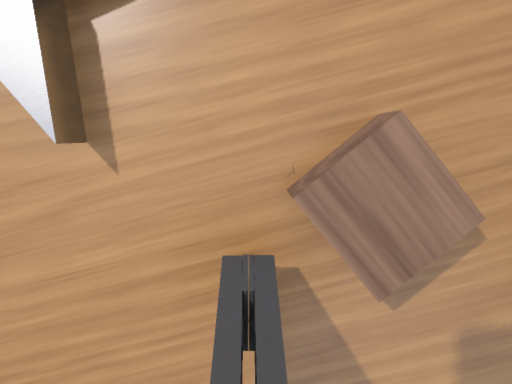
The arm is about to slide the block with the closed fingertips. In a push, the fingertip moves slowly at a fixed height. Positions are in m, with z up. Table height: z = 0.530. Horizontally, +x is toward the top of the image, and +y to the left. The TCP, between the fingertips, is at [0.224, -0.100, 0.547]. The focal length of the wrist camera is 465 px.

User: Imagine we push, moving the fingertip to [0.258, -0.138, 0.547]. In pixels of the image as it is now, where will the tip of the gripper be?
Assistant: [367, 180]

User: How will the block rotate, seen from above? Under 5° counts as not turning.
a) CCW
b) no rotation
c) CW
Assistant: c

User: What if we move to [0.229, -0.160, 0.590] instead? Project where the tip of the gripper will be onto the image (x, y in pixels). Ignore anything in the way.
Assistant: [500, 318]

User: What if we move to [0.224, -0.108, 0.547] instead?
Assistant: [273, 283]

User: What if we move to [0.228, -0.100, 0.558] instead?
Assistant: [248, 280]
